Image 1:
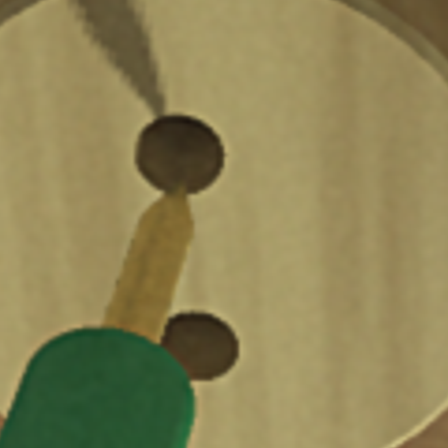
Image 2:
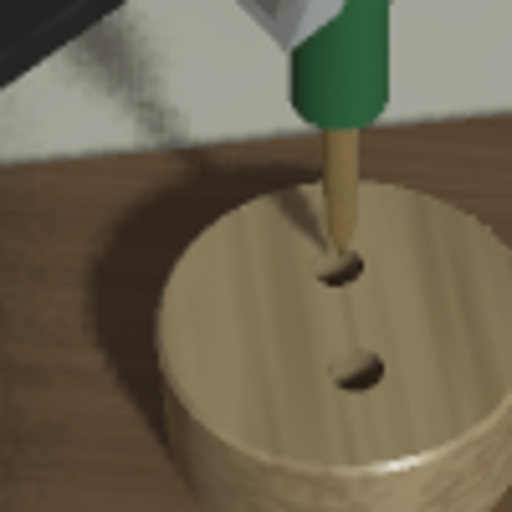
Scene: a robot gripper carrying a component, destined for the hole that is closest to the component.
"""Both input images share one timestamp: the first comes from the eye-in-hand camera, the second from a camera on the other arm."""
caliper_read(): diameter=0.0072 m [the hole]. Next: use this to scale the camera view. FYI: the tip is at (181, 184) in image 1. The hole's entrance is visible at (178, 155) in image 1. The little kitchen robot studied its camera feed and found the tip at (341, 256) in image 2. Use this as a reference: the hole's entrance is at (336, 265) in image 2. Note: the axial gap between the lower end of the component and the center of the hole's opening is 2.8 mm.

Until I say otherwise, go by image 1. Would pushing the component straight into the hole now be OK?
Yes. It's lined up and straight, so guide it straight in.
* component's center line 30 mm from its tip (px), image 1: (103, 411)
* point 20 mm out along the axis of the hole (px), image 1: (130, 295)
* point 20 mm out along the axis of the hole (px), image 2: (334, 158)
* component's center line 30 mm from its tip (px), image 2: (339, 86)
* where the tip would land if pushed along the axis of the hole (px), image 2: (341, 270)
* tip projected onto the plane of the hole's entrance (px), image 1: (187, 165)
